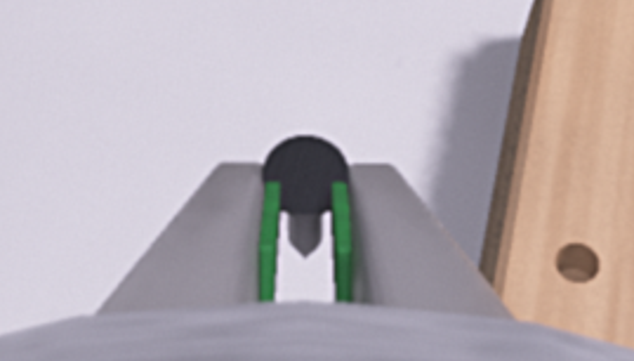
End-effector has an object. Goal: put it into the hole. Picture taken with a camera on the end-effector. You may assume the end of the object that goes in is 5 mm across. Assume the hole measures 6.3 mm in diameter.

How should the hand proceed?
Swing the object's tail end 7° left and 3° farther from the camera, pivoting on its tip. Move the object 38 mm right and 1 mm farther from the camera. Then guide it straight in.
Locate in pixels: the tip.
(305, 257)
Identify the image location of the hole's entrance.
(577, 262)
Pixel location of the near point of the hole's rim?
(580, 283)
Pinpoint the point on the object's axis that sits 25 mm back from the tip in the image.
(305, 177)
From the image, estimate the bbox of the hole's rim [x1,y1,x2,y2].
[554, 242, 600, 283]
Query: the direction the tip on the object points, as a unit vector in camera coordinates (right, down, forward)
[0.01, 0.59, 0.81]
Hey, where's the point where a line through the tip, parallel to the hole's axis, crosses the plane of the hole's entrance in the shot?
(311, 280)
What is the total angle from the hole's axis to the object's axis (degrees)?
8°
